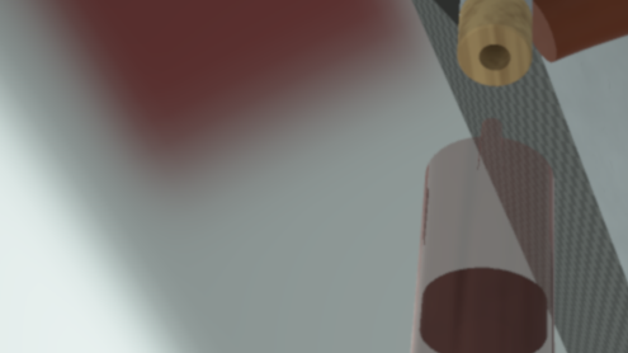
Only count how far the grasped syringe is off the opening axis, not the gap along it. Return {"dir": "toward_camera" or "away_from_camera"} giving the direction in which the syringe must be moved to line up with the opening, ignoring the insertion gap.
{"dir": "toward_camera"}
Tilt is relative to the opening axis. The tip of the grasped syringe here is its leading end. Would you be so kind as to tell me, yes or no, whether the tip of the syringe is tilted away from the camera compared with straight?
No
